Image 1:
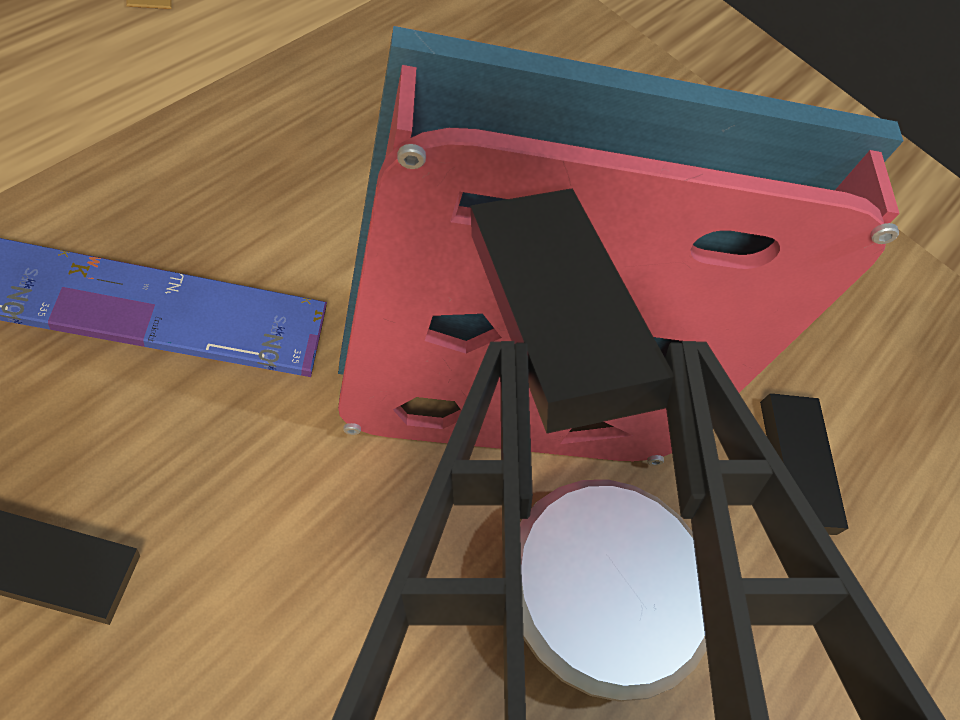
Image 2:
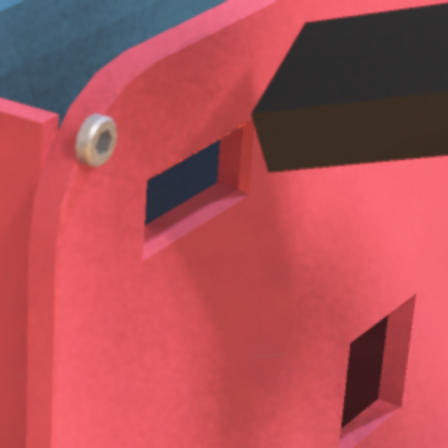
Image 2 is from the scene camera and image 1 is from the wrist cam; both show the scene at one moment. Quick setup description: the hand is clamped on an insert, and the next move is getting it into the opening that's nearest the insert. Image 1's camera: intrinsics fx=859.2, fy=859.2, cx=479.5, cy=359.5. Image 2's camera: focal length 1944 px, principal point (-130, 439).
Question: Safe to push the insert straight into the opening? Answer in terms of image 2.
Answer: No. Tilt the insert's rear end 19° toward the bottom of the picture and 3° toward the viewer, pivoting on its tip. Turn it 13° clockwise, as seen from its rear end. Shift the insert 12.6 mm toward the bottom of the picture and 6.8 mm away from the viewer. Then slide it straight in.
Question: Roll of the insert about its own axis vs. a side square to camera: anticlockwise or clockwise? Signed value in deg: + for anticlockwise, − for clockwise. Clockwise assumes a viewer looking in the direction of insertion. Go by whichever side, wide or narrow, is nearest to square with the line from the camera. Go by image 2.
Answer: +28
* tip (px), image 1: (521, 212)
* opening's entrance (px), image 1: (507, 215)
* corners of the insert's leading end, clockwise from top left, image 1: (470, 205), (572, 188), (570, 219), (471, 236)
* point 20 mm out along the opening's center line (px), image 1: (507, 291)
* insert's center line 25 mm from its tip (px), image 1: (560, 296)
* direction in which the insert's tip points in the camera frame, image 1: [-0.24, -0.70, 0.67]
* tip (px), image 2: (287, 95)
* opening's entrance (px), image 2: (200, 187)
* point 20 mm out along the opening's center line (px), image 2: (350, 231)
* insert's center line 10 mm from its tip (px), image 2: (374, 85)
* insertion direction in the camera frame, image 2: [-0.75, -0.32, 0.57]
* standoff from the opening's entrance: 10.9 mm
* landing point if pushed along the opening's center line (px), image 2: (203, 75)
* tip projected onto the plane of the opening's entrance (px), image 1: (521, 170)
